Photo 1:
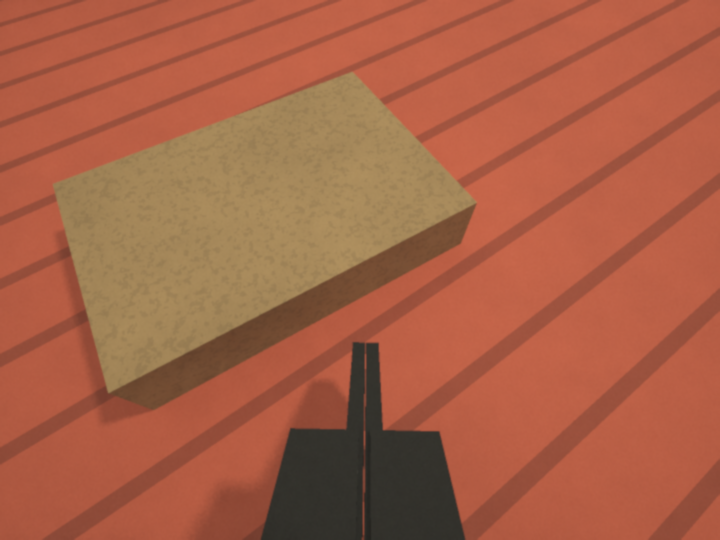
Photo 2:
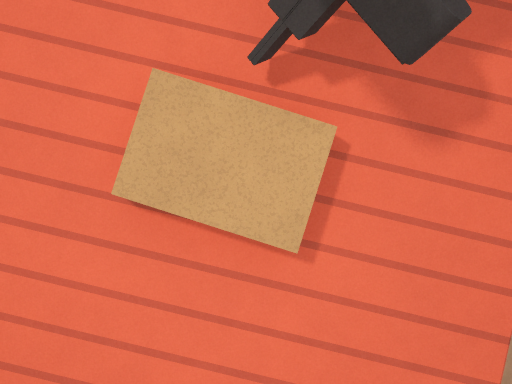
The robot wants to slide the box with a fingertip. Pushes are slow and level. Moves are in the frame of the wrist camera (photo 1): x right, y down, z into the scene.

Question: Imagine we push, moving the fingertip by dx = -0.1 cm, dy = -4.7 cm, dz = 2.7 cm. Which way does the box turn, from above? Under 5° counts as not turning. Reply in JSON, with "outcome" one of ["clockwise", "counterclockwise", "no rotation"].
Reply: {"outcome": "counterclockwise"}

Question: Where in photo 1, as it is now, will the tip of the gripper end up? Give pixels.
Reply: (361, 225)

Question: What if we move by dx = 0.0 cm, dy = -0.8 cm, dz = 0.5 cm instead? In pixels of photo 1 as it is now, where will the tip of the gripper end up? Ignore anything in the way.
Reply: (365, 345)
